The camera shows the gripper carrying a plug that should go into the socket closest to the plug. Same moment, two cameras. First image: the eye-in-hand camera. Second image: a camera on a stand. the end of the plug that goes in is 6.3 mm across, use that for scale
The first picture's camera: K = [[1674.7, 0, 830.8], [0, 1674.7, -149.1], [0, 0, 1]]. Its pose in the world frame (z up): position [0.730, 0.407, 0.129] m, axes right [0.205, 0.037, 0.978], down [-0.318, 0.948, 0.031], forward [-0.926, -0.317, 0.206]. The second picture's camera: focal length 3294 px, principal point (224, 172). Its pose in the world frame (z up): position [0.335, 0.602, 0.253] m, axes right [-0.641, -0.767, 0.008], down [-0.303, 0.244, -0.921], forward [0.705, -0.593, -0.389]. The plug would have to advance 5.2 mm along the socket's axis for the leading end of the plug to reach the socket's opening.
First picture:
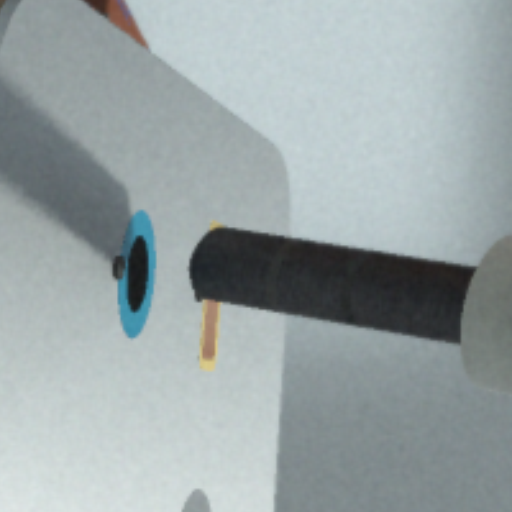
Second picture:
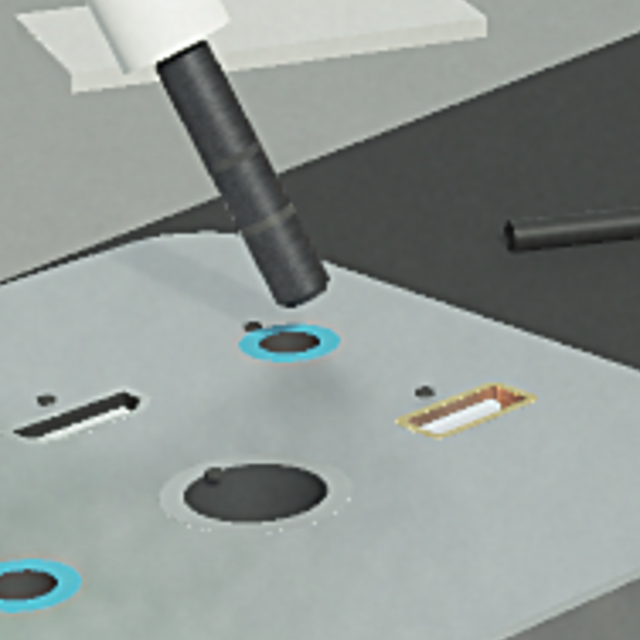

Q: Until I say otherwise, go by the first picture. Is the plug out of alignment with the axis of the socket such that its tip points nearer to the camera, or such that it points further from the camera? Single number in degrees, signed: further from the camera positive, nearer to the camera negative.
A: 25
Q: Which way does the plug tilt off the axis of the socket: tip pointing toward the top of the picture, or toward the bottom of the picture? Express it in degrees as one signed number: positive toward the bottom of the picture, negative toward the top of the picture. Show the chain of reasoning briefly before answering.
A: Tip at (206, 261)
20 mm back along its center line: (398, 293)
If it were straight, that would be at (436, 254)
The difference has a component of 37.1 px toward the bottom of the picture
At about 11.84 px/mm, that's 37.1 / 11.84 = 3.1 mm
Its back end leans asin(3.1 / 20) = 9° that way, so its tip points toward the top of the picture
So: -9
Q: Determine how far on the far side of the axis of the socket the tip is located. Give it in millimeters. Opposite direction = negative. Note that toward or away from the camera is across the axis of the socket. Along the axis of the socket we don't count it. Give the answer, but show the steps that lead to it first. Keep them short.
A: The first picture: tip at (206, 261), socket at (137, 273)
The second picture: tip at (307, 298), socket at (289, 342)
Let g be the gap along the axis, d the offset away from the first picture's camera, and s the offset downward in the first picture
s ≈ -0.9 mm
In the first picture it looks 5.6 mm out along the axis: 0.96 g + 0.27 d = 5.6
In the second picture it looks 2.1 mm across the axis (right is positive): 0.71 d - 0.71 s = 2.1
Solving: g = 5.3 mm, d = 2.1 mm
So: 2.1
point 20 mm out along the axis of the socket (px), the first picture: (373, 267)
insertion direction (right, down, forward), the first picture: [-0.99, 0.00, -0.11]
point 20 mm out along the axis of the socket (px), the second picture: (280, 164)
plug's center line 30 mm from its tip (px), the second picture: (177, 47)
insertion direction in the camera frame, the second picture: [0.06, 0.95, 0.32]
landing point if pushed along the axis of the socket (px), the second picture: (309, 344)
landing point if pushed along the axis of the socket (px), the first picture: (144, 263)
